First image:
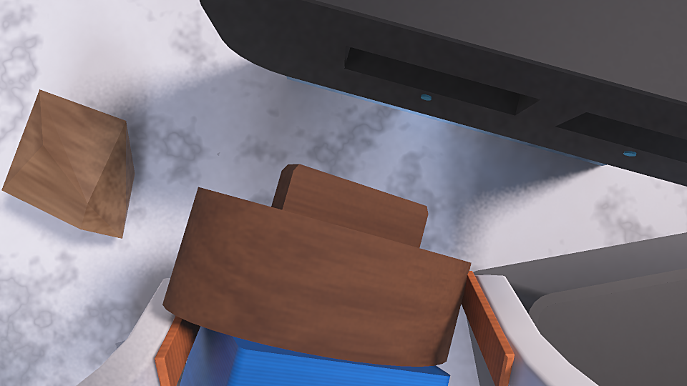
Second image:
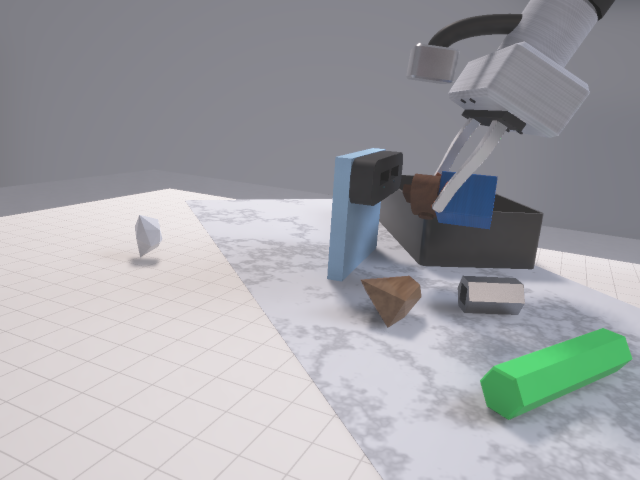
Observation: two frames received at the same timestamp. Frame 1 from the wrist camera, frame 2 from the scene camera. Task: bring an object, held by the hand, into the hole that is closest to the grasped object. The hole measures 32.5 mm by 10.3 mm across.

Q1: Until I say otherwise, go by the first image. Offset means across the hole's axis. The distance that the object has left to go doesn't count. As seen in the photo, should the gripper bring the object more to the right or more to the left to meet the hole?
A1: It should bring it more to the right.

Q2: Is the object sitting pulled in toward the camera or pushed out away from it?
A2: Pushed out away from the camera, 9.6 mm.

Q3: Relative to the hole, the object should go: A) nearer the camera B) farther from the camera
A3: A

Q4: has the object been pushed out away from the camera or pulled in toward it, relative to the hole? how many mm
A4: pushed out away from the camera, 9.6 mm
